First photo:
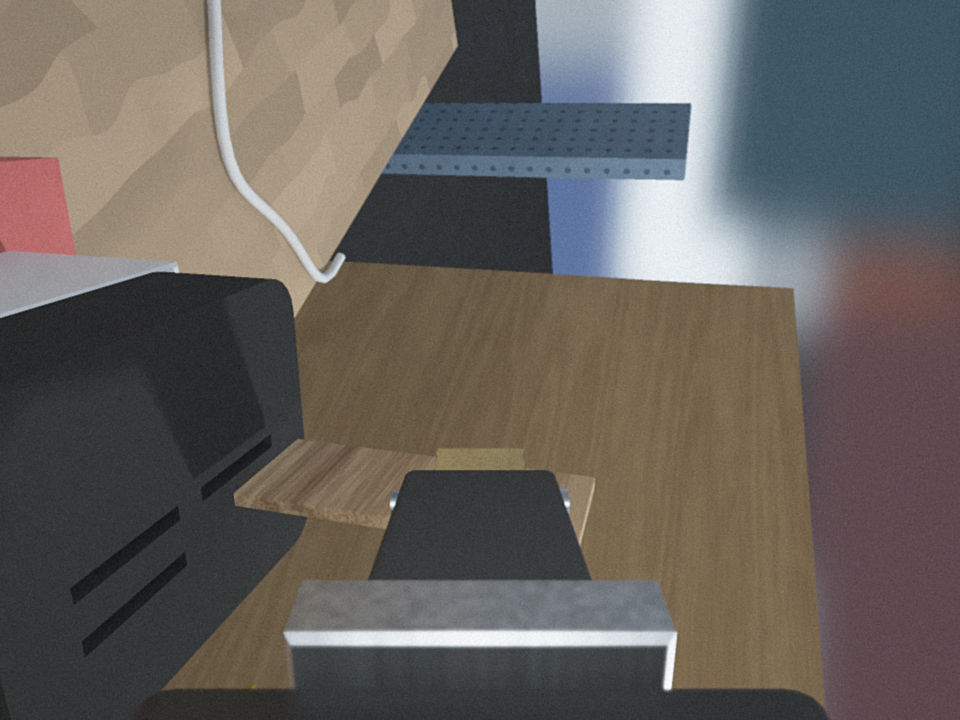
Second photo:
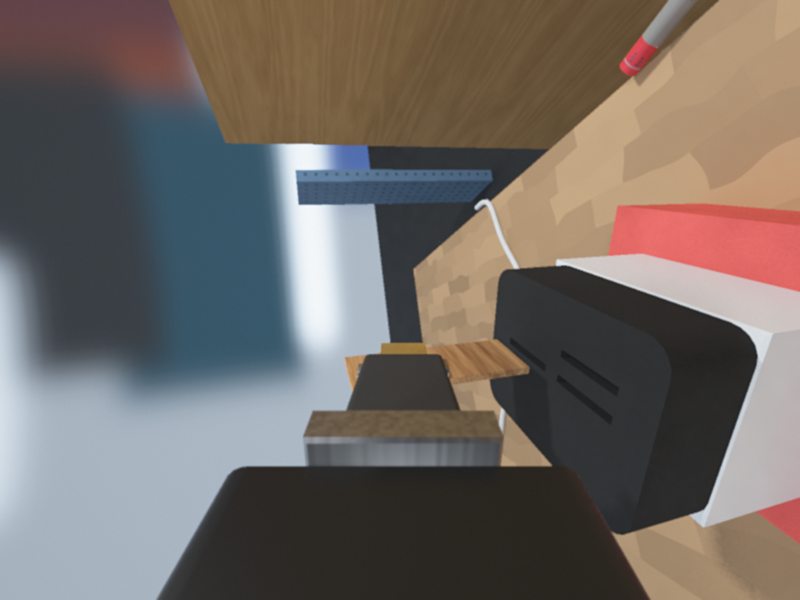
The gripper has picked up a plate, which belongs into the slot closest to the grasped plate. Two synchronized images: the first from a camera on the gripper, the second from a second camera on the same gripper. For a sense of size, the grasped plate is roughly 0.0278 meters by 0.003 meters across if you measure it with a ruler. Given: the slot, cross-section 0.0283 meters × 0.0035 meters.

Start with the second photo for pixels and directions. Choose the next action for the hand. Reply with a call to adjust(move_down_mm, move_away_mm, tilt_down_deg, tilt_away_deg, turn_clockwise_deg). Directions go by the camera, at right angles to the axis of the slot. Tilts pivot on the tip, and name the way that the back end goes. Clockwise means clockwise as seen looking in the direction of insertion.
adjust(0.2, 0.0, 0, 0, 0)

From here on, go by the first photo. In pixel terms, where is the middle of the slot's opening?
[239, 465]

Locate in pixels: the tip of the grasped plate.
[267, 469]

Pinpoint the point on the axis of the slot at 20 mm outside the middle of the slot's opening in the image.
[317, 476]

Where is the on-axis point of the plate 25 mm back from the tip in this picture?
[368, 484]

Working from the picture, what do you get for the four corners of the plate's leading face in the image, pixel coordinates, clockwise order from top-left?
[232, 493], [297, 438], [297, 449], [234, 505]

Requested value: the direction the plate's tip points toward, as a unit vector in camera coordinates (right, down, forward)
[-0.97, -0.09, 0.24]

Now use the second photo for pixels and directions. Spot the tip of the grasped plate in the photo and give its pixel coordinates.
[511, 355]

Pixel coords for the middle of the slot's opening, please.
[526, 353]

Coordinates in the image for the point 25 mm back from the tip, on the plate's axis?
[460, 361]

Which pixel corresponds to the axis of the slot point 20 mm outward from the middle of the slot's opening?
[486, 358]

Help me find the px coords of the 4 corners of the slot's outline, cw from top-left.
[510, 337], [546, 364], [545, 372], [509, 343]

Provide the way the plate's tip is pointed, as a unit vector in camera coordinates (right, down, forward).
[0.97, -0.08, 0.25]

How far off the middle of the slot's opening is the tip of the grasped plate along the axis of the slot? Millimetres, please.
7.4 mm

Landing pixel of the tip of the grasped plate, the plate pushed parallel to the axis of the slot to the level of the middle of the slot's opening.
[526, 353]

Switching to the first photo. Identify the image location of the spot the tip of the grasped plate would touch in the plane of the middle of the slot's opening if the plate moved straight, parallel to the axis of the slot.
[239, 465]
